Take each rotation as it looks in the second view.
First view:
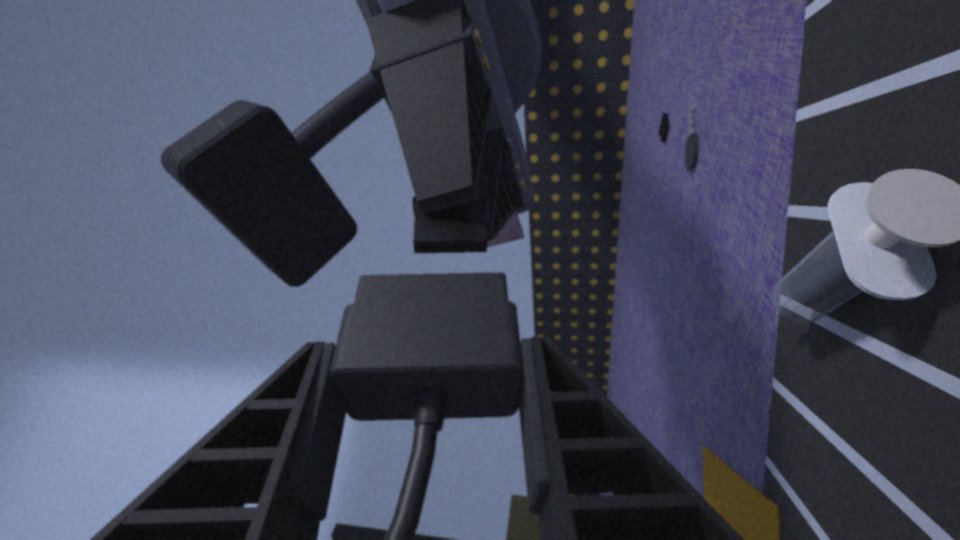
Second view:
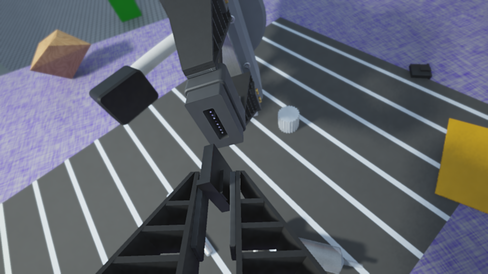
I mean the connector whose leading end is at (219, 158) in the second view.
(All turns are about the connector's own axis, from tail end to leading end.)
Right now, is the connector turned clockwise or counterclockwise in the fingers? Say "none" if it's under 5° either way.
counterclockwise
